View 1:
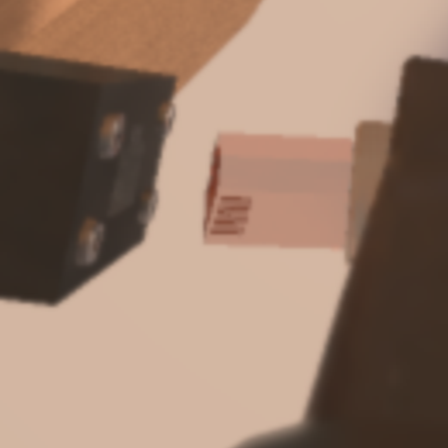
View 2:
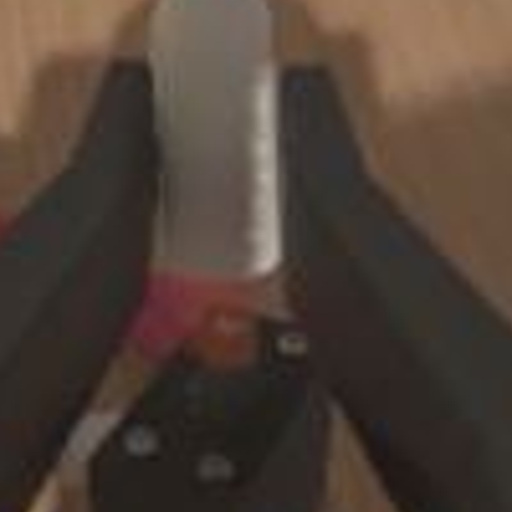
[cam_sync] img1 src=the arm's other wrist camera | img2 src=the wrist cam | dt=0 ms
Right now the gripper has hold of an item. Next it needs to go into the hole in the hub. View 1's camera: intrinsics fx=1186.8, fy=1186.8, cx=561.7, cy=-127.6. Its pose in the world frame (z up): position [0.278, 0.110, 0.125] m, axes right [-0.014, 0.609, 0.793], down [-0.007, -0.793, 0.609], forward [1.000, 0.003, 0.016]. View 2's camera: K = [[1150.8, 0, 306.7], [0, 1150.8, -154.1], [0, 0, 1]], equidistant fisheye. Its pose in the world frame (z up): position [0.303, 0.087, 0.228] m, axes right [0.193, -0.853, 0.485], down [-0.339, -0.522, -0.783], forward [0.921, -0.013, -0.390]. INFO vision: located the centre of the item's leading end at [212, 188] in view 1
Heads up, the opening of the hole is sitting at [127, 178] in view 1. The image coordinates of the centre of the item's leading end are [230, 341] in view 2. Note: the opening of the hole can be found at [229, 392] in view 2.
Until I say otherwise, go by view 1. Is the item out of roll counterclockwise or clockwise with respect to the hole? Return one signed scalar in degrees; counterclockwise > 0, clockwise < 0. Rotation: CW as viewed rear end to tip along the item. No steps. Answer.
24

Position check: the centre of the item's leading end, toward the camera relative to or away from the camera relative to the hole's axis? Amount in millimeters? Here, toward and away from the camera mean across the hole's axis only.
away, 0.1 mm
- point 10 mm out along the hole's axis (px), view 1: [220, 190]
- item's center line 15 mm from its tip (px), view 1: [350, 193]
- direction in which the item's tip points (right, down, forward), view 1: [-0.98, -0.08, -0.16]
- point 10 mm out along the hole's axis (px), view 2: [230, 337]
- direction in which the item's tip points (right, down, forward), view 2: [0.02, 0.98, 0.20]
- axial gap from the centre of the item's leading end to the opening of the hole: 9.1 mm
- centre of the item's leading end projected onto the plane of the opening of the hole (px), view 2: [229, 391]
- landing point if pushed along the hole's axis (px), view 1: [128, 176]
